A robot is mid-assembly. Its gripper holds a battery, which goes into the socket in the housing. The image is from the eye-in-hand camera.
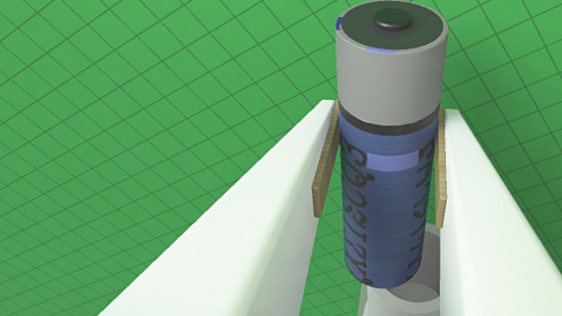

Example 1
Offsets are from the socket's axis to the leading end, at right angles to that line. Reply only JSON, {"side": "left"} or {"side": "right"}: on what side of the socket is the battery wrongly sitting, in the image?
{"side": "left"}
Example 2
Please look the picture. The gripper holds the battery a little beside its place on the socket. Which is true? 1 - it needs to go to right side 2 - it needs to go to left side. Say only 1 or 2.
1
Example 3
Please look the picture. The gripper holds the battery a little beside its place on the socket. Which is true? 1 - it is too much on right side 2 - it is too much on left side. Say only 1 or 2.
2
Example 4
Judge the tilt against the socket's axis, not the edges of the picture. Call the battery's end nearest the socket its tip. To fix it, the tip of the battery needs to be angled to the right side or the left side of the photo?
It needs to be angled to the right side.
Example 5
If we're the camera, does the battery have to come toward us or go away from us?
toward us
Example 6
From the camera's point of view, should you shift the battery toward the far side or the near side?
The near side
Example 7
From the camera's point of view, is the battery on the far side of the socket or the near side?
The far side
